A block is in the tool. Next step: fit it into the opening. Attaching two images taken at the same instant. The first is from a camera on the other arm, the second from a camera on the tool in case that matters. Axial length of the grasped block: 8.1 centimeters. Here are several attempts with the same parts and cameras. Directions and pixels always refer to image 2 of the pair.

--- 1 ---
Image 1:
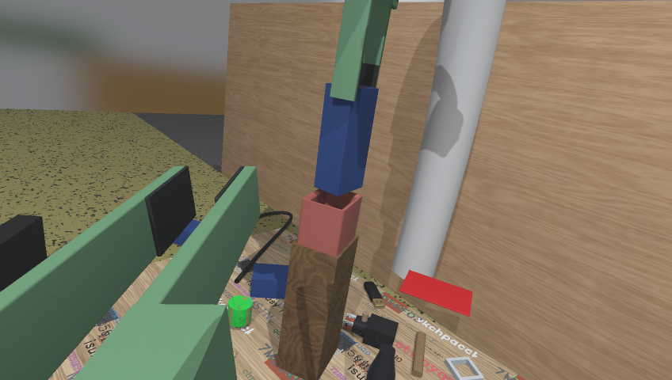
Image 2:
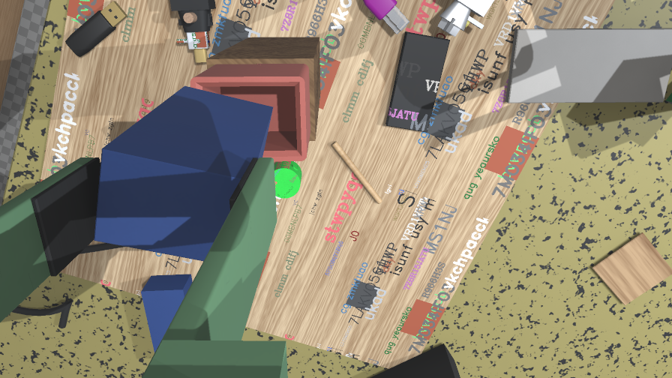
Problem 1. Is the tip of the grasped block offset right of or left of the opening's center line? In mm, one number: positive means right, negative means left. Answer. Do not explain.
-9.3

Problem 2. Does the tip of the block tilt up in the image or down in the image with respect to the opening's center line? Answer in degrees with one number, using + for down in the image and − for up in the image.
0

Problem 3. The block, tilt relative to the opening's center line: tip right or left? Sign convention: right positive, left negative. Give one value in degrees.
-3

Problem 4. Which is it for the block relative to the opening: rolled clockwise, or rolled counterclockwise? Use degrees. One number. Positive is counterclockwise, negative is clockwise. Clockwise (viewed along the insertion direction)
-15

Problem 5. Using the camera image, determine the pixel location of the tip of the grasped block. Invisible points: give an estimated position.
(224, 126)

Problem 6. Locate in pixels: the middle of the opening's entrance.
(250, 120)

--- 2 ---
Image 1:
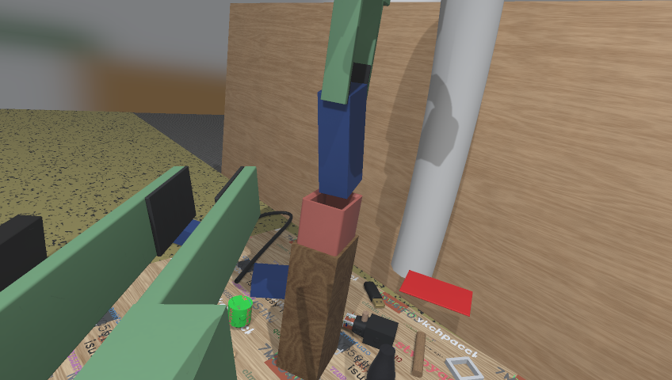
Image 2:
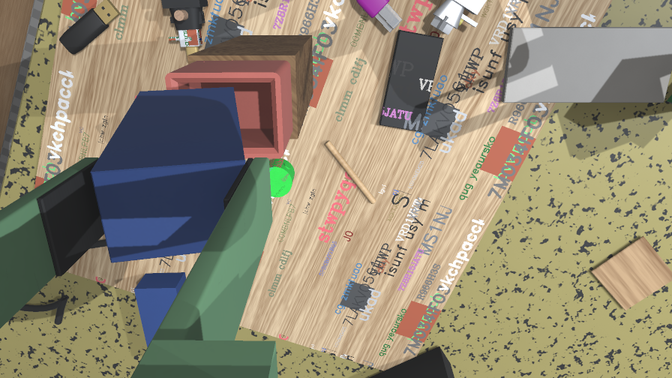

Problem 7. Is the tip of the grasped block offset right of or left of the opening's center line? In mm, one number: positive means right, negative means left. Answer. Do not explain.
-11.9

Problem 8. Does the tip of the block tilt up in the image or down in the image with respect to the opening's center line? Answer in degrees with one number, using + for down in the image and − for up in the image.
-3

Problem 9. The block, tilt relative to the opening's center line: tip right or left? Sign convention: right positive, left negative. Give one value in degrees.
-14

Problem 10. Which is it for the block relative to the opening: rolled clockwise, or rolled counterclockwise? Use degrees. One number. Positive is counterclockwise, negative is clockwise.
0

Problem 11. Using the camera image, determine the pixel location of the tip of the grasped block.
(191, 119)

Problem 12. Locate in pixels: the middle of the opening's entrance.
(226, 117)
